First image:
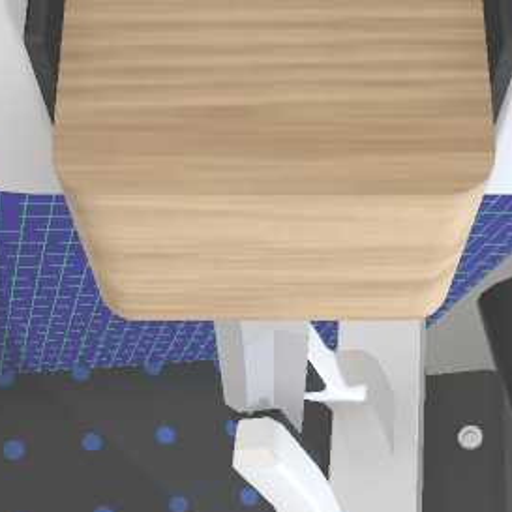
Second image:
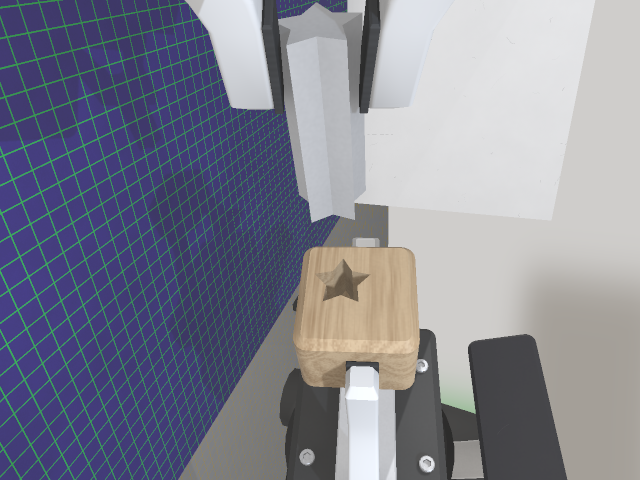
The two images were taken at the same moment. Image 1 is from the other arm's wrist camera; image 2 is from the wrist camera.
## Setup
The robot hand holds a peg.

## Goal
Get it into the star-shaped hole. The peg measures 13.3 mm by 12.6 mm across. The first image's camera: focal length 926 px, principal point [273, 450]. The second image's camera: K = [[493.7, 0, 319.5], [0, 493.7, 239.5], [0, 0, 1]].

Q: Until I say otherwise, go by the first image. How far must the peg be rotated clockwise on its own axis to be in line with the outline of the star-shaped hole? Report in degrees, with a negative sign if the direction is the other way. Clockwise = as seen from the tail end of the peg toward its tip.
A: 5
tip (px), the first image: [266, 302]
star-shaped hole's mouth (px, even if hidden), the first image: [247, 158]
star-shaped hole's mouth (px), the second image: [341, 281]
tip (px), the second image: [332, 200]
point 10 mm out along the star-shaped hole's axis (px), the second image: [339, 255]
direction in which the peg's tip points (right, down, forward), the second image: [0.08, 0.66, 0.75]
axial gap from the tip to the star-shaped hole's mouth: 29.1 mm
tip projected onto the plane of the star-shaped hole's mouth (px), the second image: [340, 287]
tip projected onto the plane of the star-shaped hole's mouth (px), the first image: [264, 156]
